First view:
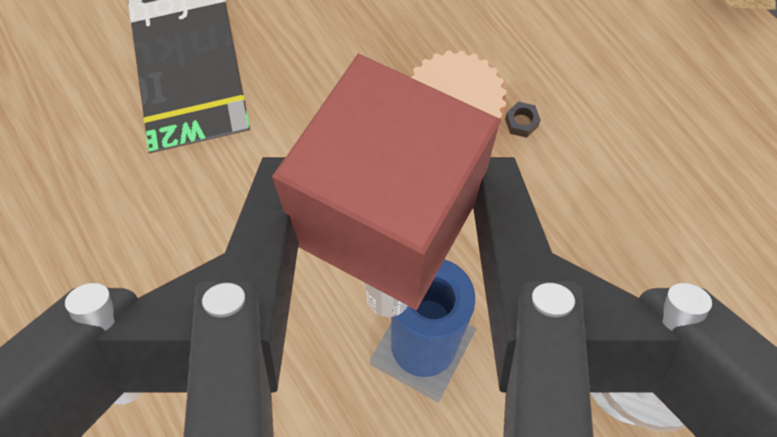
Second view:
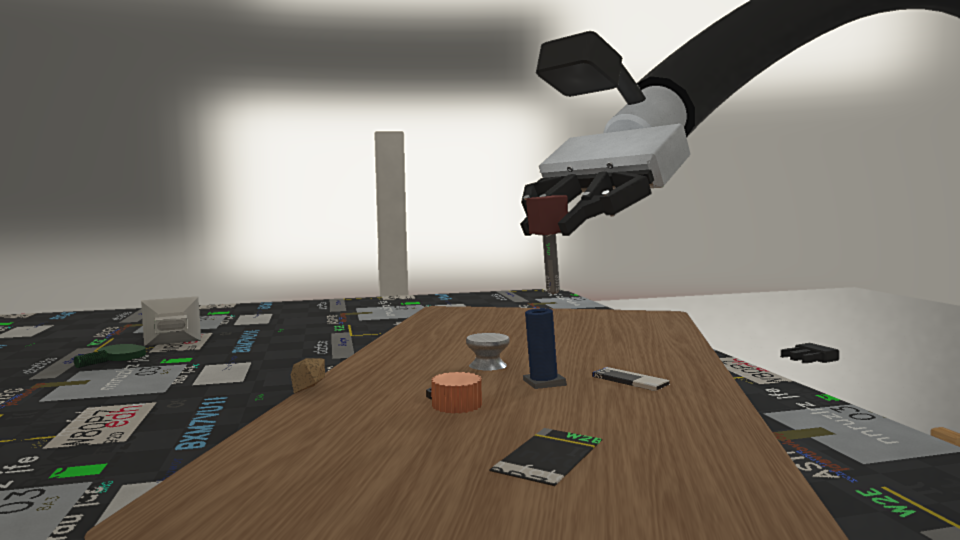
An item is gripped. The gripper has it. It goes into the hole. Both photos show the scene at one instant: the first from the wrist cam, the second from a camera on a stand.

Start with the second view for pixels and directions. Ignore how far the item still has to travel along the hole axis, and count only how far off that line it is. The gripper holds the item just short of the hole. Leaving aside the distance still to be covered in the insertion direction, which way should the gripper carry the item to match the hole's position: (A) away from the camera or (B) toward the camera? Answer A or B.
A
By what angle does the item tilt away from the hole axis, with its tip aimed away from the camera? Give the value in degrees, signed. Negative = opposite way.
0
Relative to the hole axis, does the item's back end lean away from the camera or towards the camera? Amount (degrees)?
0 deg
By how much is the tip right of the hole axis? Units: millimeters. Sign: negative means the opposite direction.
10.6
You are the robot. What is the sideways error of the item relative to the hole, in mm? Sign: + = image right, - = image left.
+10.6 mm
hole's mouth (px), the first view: (433, 296)
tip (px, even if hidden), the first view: (388, 300)
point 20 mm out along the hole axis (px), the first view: (439, 266)
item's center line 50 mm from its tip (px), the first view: (388, 198)
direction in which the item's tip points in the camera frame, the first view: [0.00, 0.40, 0.92]
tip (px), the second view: (553, 294)
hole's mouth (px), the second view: (538, 311)
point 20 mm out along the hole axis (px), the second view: (536, 282)
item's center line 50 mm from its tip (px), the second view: (548, 219)
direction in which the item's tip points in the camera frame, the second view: [0.09, 0.99, 0.14]
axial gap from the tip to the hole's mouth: 11.6 mm
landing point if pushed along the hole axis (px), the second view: (554, 310)
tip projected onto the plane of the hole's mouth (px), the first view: (388, 315)
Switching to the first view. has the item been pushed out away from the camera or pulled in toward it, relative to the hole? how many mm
pulled in toward the camera, 5.5 mm
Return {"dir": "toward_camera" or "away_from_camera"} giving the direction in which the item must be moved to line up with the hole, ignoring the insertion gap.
{"dir": "away_from_camera"}
